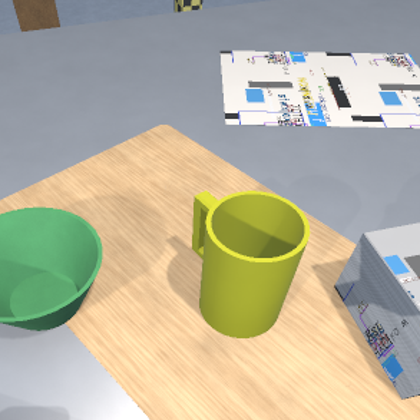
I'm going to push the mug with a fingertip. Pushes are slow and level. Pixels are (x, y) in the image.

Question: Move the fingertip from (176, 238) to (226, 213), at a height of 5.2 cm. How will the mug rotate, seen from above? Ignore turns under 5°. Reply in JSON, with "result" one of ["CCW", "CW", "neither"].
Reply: {"result": "CW"}
